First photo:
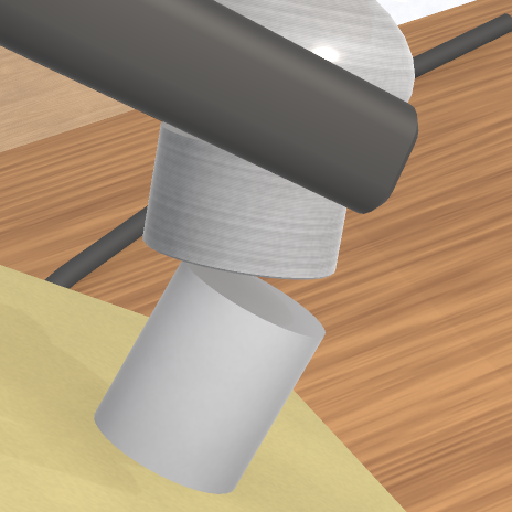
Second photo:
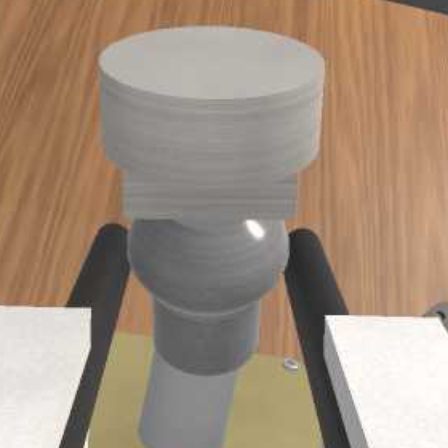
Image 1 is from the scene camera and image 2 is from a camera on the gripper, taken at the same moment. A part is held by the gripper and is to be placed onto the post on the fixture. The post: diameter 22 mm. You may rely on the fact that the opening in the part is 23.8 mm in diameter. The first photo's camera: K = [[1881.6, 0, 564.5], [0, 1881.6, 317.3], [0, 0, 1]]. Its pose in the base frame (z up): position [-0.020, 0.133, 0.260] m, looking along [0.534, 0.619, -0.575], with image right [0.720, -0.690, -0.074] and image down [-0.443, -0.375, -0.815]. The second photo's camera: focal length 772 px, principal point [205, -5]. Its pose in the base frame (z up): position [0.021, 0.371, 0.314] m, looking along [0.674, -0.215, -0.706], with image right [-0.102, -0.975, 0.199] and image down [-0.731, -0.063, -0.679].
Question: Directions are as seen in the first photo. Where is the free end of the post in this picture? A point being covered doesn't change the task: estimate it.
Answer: [255, 294]

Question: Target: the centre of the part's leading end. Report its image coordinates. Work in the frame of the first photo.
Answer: [239, 255]

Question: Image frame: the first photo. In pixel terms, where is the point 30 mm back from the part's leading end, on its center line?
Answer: [276, 36]

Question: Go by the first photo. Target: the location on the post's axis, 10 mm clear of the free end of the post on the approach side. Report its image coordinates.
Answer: [291, 233]

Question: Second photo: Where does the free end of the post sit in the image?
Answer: [200, 340]

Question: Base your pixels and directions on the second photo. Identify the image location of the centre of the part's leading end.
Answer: [205, 334]

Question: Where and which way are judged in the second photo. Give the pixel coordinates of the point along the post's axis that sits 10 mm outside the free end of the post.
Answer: [208, 302]

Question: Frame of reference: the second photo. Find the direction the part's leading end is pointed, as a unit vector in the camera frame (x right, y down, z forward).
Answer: [-0.02, 0.95, 0.33]

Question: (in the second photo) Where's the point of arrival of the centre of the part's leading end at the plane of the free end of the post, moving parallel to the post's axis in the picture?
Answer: [202, 351]

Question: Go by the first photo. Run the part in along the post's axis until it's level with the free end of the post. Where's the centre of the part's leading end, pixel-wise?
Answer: [223, 282]

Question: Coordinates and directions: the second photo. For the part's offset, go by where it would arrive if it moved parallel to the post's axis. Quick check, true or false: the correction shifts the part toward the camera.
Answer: False

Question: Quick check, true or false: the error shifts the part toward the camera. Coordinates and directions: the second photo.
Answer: True

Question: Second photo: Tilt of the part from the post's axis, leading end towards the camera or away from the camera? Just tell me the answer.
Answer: away

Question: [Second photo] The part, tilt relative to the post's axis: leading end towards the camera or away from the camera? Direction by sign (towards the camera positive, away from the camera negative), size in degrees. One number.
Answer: -18

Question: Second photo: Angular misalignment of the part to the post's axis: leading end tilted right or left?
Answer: right

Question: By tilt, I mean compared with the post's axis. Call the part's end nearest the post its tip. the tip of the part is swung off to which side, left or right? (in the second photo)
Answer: right

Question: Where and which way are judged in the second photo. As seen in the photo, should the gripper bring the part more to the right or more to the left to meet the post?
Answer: It should bring it more to the left.

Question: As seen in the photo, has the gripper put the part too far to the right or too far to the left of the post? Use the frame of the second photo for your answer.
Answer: It has put it too far to the right.
